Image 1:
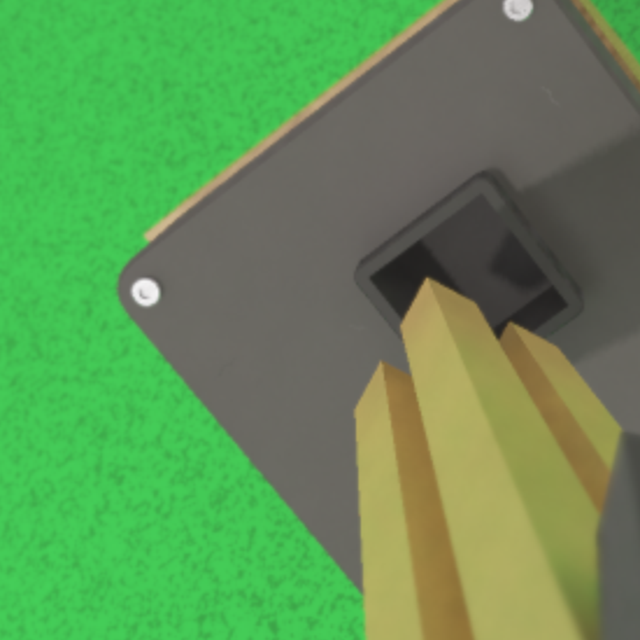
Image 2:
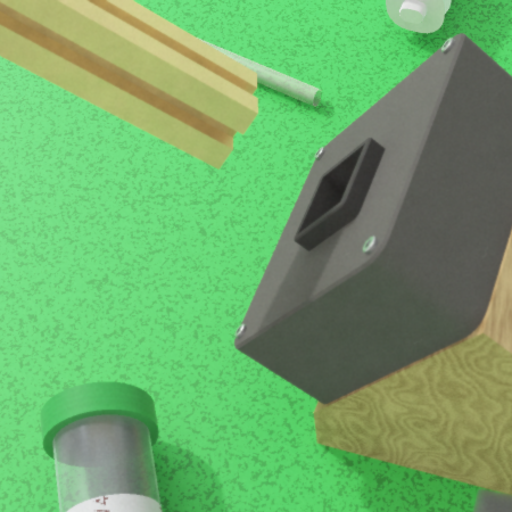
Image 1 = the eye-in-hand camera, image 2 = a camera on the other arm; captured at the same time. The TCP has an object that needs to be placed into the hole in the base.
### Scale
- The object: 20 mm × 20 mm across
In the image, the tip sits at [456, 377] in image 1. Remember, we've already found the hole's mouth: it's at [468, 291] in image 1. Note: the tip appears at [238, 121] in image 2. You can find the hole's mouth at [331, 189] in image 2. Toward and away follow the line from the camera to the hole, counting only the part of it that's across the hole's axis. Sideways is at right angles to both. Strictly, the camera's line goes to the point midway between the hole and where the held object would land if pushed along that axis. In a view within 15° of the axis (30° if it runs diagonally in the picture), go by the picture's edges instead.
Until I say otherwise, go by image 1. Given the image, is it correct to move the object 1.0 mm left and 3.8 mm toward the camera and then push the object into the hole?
No. Tilt the object's tail end 6° left and 8° away from the camera, pivoting on its tip. Turn it 23° clockwise, as seen from its tail end. Then make that move, and push it straight in.
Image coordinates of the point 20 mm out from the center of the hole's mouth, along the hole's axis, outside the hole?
[460, 328]
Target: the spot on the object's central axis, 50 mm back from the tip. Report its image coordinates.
[493, 473]
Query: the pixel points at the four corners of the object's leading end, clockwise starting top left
[426, 277], [557, 346], [485, 476], [355, 408]
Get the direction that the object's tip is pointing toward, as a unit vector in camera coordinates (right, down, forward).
[-0.11, -0.11, 0.99]
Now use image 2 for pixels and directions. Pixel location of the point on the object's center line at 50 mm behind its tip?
[57, 21]
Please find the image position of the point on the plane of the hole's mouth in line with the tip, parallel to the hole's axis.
[327, 188]
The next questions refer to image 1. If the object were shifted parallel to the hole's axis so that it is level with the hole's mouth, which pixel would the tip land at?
[469, 316]
